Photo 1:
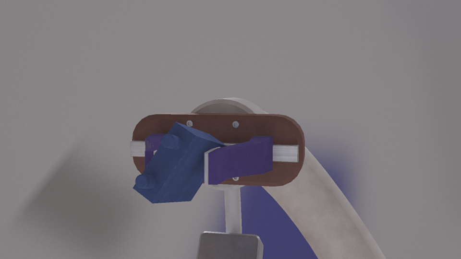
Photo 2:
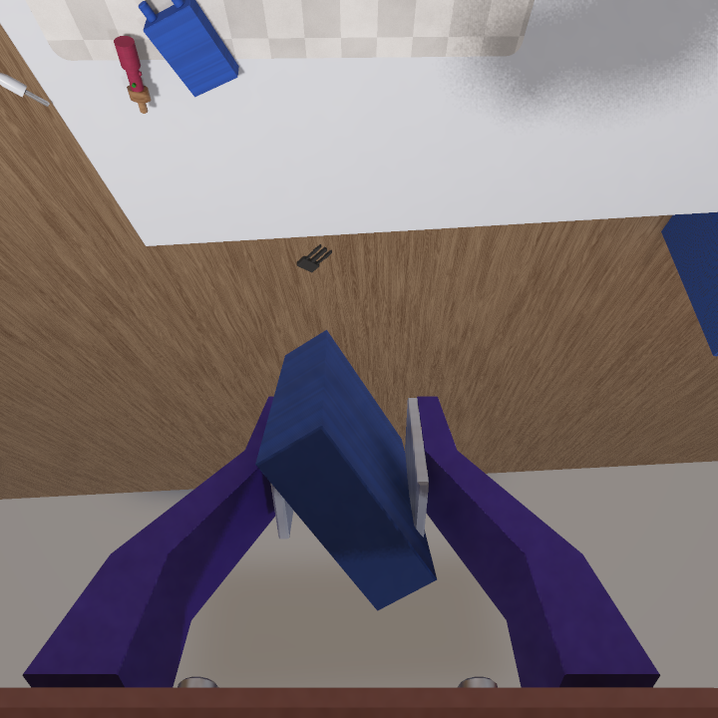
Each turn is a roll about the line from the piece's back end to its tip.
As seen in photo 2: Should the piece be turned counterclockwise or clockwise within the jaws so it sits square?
clockwise
